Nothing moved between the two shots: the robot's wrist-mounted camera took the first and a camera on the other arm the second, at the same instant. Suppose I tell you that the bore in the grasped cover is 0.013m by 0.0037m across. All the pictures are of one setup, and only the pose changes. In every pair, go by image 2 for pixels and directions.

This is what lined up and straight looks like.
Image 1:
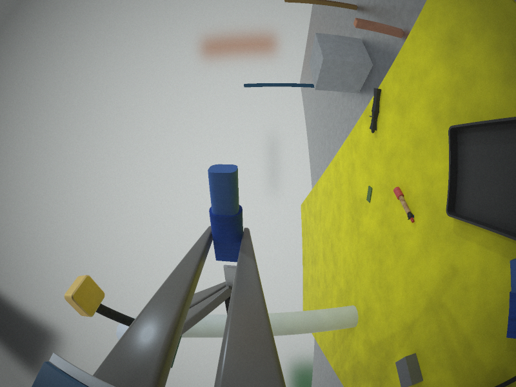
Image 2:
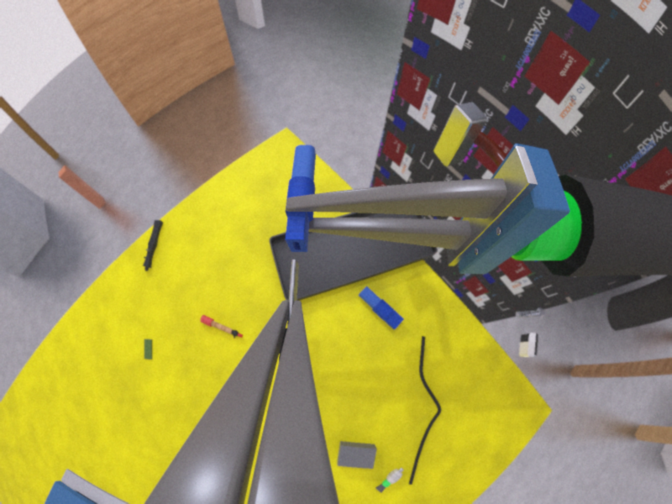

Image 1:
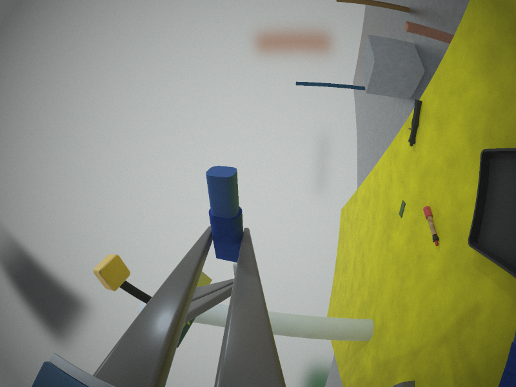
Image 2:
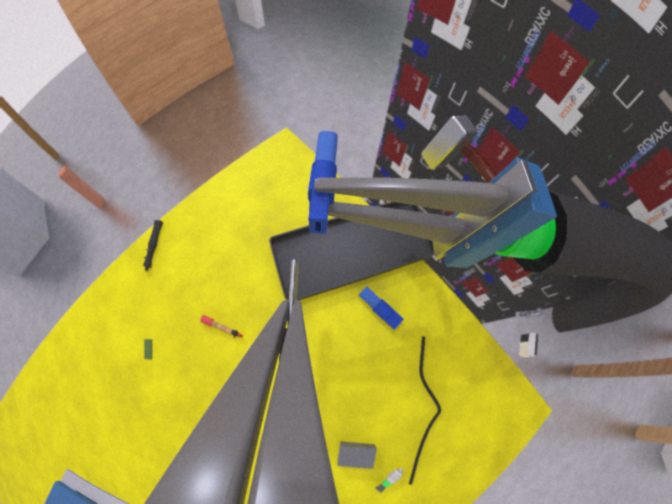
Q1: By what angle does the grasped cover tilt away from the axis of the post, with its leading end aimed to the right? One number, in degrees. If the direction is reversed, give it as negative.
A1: -2.8
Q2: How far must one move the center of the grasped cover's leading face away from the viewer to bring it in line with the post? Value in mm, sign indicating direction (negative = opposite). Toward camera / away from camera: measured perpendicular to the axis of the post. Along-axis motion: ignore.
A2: +3.5
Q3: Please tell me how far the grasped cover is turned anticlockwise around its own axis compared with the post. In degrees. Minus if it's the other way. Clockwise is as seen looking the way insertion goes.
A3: +3.5
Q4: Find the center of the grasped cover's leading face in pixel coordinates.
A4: [317, 226]
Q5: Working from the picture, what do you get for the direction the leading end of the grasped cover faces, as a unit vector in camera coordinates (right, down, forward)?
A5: [-0.07, 0.93, -0.36]
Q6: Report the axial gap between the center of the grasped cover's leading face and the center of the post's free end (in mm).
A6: 22.6

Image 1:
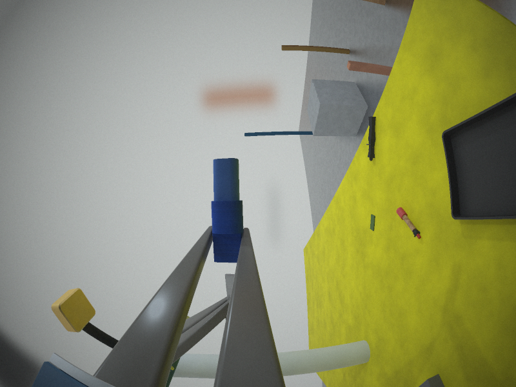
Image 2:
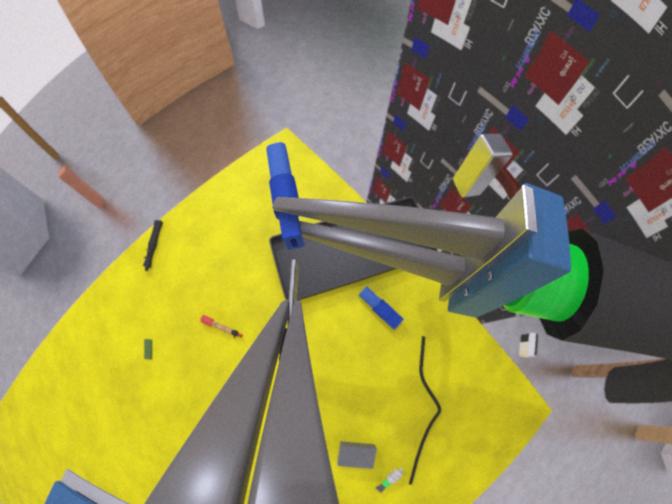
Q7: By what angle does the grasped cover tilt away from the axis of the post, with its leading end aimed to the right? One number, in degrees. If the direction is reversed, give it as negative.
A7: +15.1
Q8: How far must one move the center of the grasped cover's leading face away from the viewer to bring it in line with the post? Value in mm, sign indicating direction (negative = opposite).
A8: +1.9
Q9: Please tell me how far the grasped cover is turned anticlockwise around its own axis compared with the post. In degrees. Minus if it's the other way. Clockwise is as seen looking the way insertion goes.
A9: 0.0
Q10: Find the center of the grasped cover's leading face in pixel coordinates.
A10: [294, 242]
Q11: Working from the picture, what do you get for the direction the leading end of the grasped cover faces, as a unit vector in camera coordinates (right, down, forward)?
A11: [0.23, 0.92, -0.31]
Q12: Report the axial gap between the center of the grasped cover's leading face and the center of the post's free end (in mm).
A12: 11.7

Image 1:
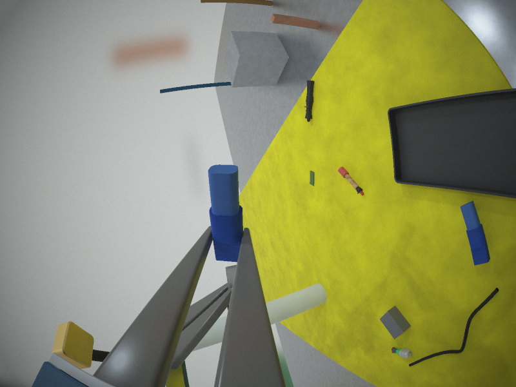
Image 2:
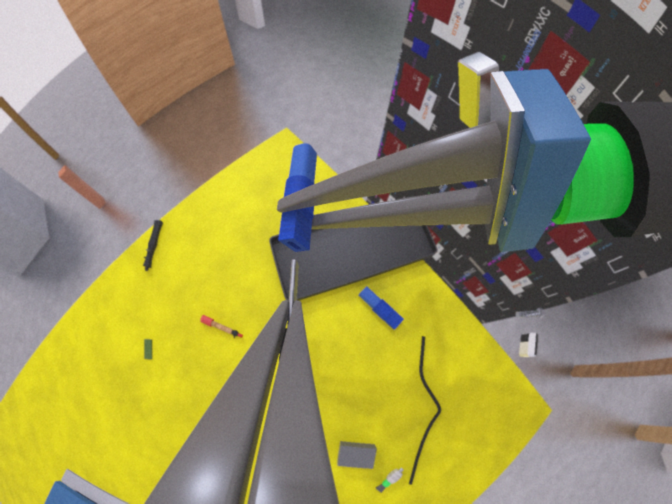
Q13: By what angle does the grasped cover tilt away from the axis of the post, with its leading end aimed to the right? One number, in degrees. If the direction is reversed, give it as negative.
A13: -0.8
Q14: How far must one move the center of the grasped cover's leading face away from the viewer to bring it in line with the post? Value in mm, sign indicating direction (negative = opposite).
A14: +1.3
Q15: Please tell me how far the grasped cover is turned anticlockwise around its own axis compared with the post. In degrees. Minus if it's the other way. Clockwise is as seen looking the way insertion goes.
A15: -21.6
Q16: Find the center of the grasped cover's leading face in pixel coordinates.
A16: [294, 245]
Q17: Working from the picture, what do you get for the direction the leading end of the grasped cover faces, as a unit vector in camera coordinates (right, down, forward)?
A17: [-0.04, 0.94, -0.35]
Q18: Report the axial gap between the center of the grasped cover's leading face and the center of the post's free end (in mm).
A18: 10.3

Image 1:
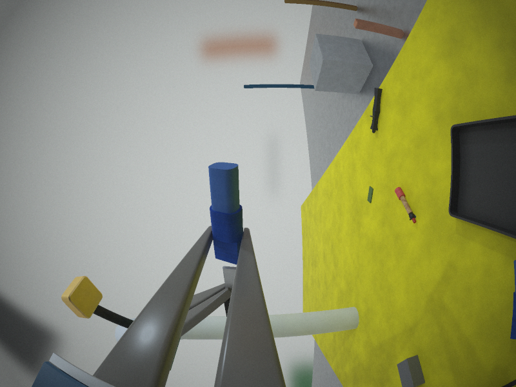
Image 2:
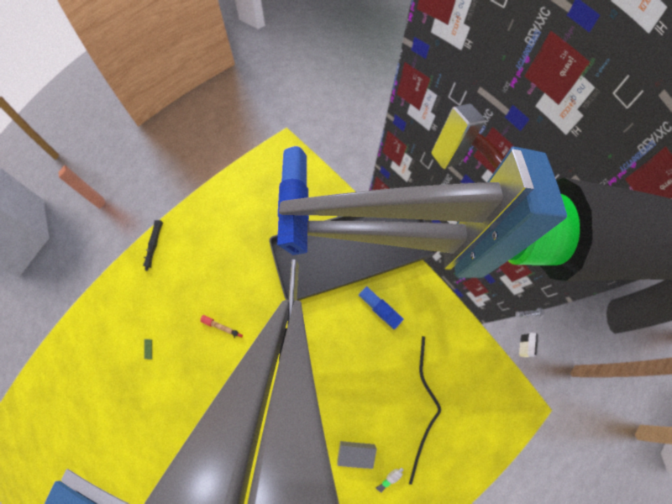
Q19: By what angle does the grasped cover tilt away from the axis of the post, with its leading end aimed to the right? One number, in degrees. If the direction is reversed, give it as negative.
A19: +4.0
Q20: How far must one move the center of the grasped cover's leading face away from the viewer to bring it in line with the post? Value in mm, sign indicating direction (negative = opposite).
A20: -0.4
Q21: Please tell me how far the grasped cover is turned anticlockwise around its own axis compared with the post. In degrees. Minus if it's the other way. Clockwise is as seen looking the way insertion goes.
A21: -17.9
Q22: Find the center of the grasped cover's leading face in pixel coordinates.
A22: [292, 249]
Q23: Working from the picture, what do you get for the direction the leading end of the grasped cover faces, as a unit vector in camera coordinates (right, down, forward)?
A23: [0.04, 0.94, -0.34]
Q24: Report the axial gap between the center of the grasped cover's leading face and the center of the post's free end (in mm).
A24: 8.6

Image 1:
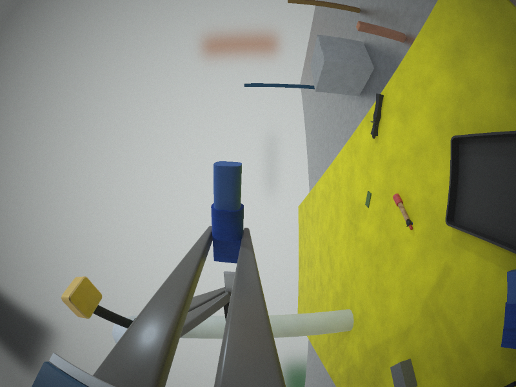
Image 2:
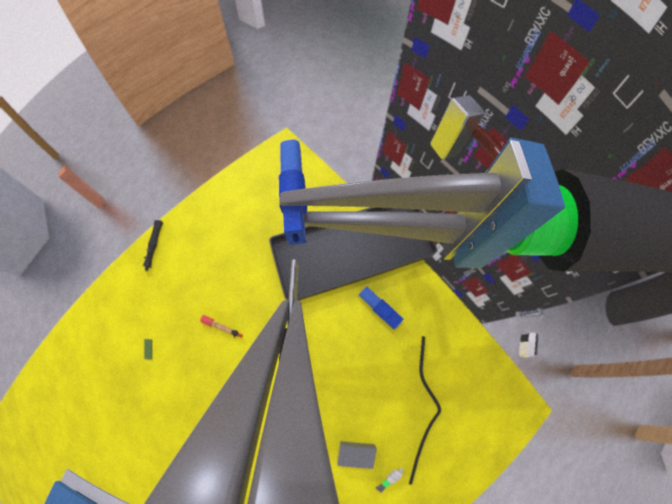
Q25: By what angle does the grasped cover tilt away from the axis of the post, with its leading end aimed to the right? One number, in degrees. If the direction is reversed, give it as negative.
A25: +8.1
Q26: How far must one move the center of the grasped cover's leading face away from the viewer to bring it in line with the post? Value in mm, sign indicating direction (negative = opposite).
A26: +1.5
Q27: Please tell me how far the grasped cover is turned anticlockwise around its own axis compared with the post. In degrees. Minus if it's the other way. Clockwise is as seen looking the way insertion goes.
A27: 0.0
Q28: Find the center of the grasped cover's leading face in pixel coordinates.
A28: [295, 237]
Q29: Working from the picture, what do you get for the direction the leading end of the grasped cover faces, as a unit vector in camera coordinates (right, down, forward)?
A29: [0.12, 0.93, -0.36]
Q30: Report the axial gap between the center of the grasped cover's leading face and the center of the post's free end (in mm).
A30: 15.1
